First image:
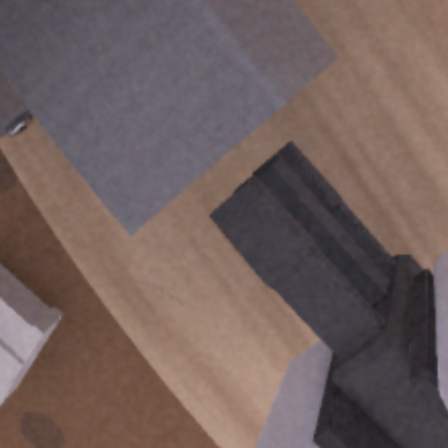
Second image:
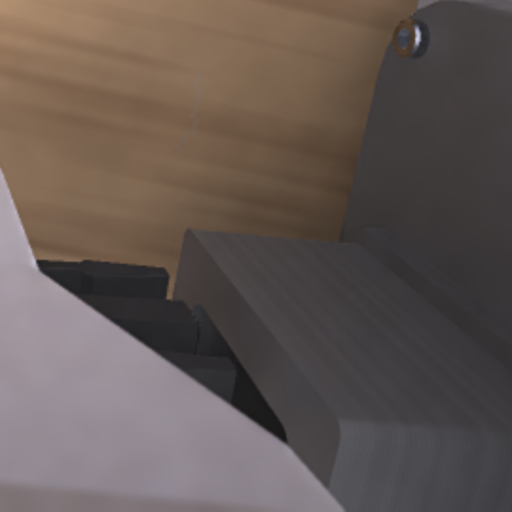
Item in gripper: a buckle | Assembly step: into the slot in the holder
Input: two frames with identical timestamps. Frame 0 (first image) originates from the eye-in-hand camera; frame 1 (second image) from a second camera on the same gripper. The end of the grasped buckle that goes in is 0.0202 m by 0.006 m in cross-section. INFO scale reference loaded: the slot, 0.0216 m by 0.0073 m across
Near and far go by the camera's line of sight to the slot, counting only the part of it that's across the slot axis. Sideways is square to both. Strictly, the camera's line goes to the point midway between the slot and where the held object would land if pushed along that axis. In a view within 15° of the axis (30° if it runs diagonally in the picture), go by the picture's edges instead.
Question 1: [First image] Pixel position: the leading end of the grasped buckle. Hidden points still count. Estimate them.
(253, 174)
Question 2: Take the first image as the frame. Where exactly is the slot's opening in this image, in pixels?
(250, 131)
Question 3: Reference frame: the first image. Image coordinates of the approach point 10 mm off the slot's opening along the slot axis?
(313, 205)
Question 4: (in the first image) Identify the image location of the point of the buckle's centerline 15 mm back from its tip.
(344, 277)
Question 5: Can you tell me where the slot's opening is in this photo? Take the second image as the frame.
(229, 389)
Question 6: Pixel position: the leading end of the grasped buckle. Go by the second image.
(191, 339)
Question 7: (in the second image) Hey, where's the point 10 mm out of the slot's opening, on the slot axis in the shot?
(129, 381)
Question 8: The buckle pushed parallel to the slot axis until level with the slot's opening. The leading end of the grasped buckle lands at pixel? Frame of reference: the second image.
(226, 342)
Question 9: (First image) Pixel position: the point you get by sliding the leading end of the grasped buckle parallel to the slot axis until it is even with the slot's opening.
(231, 147)
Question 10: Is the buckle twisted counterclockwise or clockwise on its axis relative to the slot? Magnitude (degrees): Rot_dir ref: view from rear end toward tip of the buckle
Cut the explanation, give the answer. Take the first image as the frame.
1° counterclockwise
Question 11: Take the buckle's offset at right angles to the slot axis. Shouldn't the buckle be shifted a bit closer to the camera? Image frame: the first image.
Yes
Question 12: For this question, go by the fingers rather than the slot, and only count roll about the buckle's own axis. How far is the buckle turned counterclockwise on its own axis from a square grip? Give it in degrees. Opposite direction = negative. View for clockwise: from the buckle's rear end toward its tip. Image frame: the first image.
0
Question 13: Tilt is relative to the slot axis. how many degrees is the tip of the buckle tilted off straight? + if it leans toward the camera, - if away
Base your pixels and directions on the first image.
-2°
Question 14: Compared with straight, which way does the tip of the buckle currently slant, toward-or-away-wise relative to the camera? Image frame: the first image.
Away from the camera
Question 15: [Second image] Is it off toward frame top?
Yes
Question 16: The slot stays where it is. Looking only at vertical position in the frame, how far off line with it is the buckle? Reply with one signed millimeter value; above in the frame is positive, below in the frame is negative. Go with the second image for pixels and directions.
+4 mm
